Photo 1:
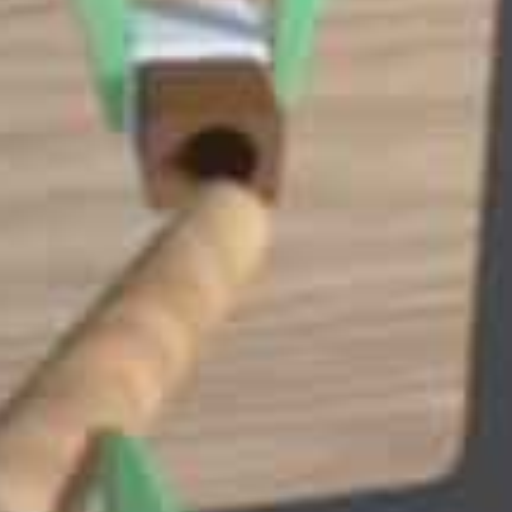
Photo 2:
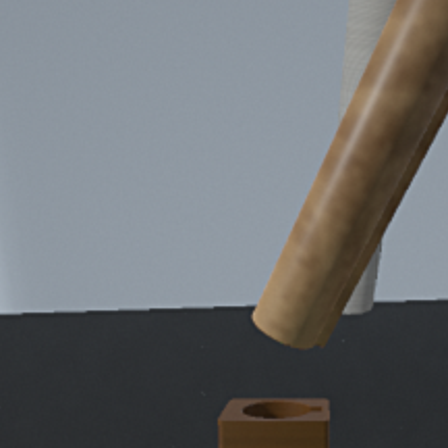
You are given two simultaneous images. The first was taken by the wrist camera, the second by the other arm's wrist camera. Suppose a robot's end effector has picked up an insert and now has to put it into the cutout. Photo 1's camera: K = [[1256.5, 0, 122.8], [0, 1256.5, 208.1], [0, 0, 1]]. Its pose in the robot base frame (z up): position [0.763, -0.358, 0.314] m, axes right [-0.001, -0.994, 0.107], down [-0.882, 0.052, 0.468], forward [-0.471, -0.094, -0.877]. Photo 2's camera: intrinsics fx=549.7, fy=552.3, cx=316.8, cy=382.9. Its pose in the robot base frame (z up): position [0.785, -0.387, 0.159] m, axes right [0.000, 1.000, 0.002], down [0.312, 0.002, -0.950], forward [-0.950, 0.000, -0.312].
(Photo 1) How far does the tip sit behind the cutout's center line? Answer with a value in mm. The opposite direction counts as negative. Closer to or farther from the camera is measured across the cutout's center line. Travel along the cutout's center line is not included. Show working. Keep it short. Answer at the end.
Photo 1: tip at [224, 225], cutout at [215, 164]
Photo 2: tip at [283, 330], cutout at [276, 409]
Let g be the gap along the axis, d the offset away from photo 1's camera, and s the offset to the right in photo 1
s ≈ -1.8 mm
In photo 1 it looks 10.3 mm out along the axis: 0.56 g + 0.83 d + 0.01 s = 10.3
In photo 2 it looks 17.9 mm out along the axis: 0.97 g + 0.25 d - 0.06 s = 17.9
Solving: g = 18.3 mm, d = 0.1 mm
=> 0.1
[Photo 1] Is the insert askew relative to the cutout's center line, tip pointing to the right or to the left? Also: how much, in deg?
Right, 21 degrees
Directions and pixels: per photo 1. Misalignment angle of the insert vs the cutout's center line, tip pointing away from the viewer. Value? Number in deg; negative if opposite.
21
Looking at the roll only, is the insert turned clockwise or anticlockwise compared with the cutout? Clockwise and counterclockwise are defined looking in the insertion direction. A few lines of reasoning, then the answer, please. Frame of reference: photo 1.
Across its tip, its midline runs from [211, 182] to [236, 267]
Matched to the cutout, that would run from [227, 182] to [221, 267]
So it's rolled about 20° anticlockwise
=> Anticlockwise
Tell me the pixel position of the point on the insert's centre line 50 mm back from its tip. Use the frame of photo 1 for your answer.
[124, 355]
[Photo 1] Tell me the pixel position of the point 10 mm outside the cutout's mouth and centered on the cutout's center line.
[225, 194]
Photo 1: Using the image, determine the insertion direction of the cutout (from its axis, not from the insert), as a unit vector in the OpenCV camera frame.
[-0.11, -0.56, 0.82]
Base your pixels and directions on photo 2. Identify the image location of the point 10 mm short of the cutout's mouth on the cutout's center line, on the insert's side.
[276, 367]
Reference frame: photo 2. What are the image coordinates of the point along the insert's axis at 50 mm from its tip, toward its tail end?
[389, 114]
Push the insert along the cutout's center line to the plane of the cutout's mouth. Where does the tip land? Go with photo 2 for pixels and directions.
[284, 408]
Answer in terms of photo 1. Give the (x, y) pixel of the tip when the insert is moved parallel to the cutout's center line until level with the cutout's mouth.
[206, 168]
